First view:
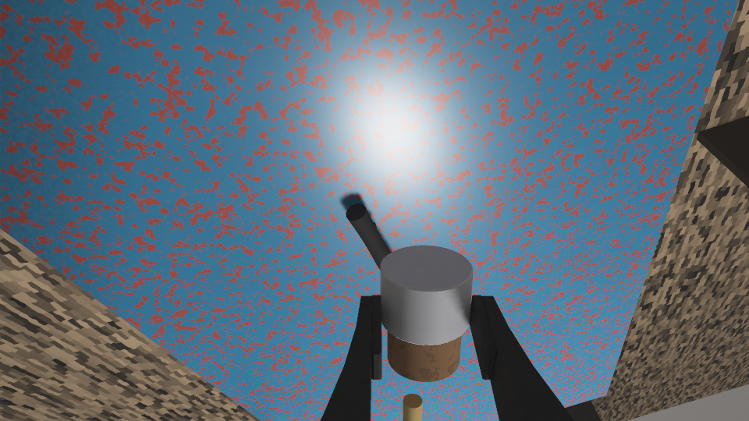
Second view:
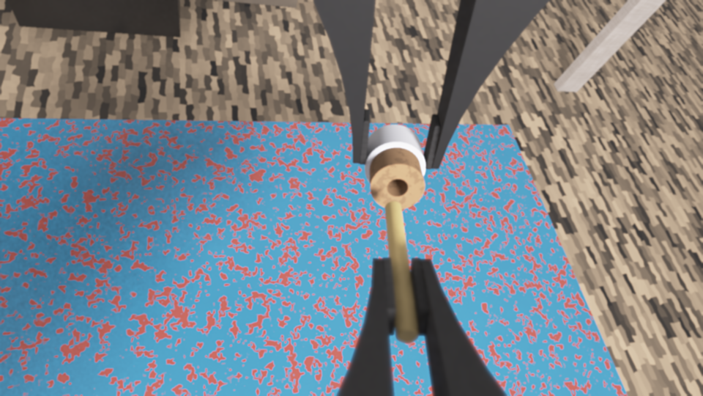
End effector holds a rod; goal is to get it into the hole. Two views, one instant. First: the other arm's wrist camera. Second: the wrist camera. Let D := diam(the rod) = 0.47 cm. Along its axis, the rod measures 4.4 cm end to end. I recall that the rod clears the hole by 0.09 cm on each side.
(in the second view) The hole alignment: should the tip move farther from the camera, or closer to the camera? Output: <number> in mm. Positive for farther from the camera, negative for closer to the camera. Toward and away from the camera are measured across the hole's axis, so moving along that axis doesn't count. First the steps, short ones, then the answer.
The second view: tip at (392, 207), hole at (397, 187)
The first view: tip at (412, 399), hole at (423, 356)
Let g be the gap along the axis, d the offset away from the second view's camera, and s the offset to the right in the second view
s ≈ -2.0 mm
In the second view it looks 5.2 mm out along the axis: 0.55 g + 0.83 d + 0.01 s = 5.2
In the first view it looks 10.0 mm out along the axis: 0.77 g - 0.63 d + 0.07 s = 10.0
Solving: g = 11.9 mm, d = -1.6 mm
So: 1.6

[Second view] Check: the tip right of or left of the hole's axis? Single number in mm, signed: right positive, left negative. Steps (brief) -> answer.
Tip at (392, 207), hole at (397, 187)
Gap along the axis ≈ 11.8 mm
Pushed straight in, it lands at (390, 184)
Its miss has a component of 6.6 px left
Scale that way ≈ 3.3 px/mm
Offset = 6.6 / 3.3 = 2.0 mm
So: -2.0
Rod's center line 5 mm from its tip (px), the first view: (412, 415)
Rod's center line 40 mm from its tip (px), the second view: (405, 319)
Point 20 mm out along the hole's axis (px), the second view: (403, 228)
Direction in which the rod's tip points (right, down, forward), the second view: [0.01, -0.57, 0.82]
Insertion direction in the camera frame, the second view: [0.01, -0.57, 0.82]
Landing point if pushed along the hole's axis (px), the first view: (413, 359)

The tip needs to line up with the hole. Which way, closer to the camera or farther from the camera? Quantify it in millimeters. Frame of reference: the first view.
Farther, 1.3 mm

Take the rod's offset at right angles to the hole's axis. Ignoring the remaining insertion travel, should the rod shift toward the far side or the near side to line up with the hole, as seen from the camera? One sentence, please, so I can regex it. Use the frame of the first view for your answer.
It should shift toward the far side.
